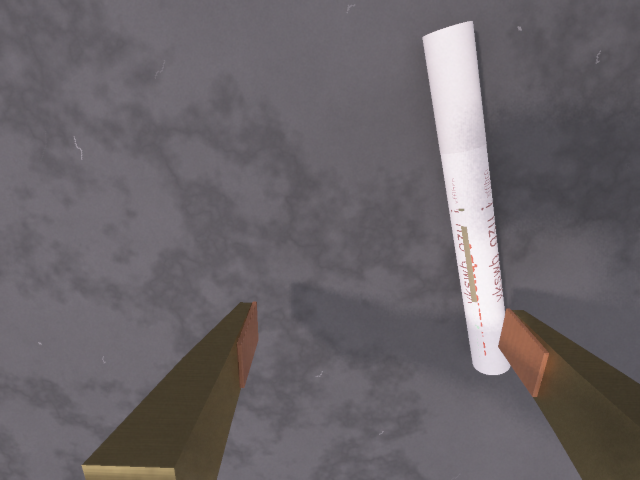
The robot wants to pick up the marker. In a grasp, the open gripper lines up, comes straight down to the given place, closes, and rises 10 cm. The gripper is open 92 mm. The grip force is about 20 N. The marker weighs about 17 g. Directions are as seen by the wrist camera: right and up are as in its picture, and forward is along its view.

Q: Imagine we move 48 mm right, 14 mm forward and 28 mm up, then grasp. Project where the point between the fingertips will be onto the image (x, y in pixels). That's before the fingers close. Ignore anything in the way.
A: (487, 249)

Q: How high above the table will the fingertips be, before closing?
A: 5 mm

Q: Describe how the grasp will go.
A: It's held firmly, and lifts cleanly.

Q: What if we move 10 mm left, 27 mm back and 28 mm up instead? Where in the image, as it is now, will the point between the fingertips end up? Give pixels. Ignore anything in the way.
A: (360, 252)

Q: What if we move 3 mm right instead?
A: (386, 324)
